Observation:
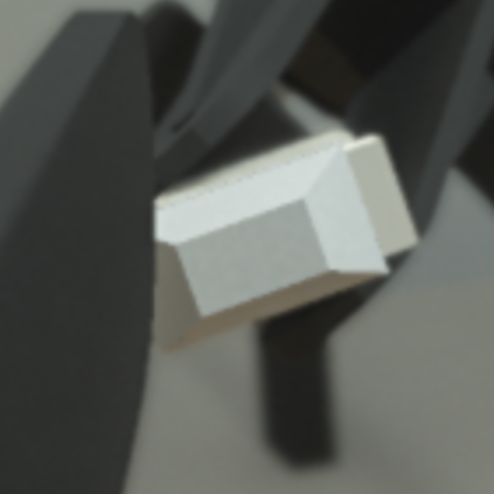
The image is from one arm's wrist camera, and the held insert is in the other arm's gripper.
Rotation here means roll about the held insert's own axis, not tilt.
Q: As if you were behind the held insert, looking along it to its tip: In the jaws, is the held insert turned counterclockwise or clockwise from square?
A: Counterclockwise
